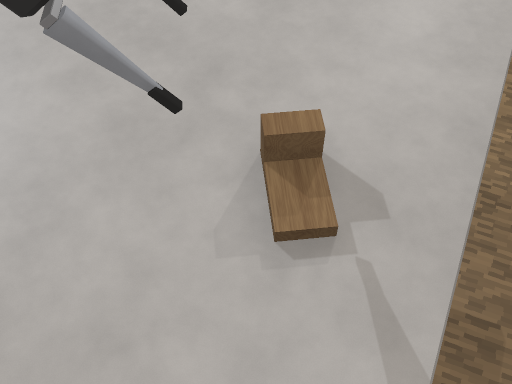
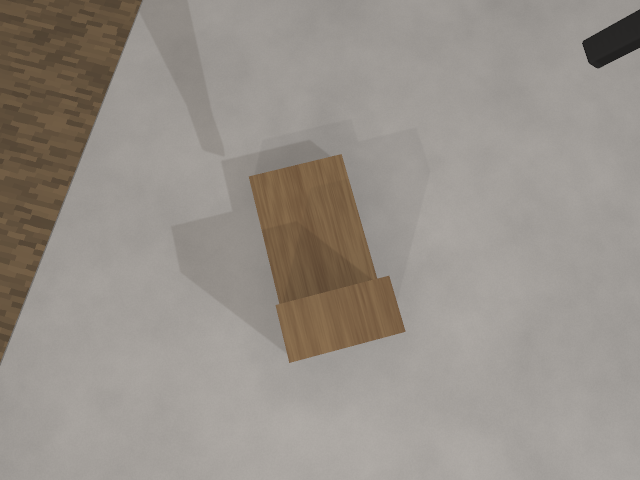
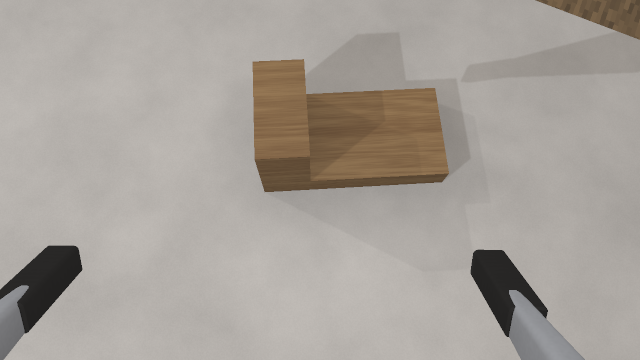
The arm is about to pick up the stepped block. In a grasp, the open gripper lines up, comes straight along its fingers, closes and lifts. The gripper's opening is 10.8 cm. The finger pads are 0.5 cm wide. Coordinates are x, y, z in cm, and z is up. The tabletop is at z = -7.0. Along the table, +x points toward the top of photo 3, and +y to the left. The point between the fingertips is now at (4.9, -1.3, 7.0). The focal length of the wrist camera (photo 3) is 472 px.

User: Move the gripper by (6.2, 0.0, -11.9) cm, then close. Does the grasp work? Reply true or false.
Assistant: false
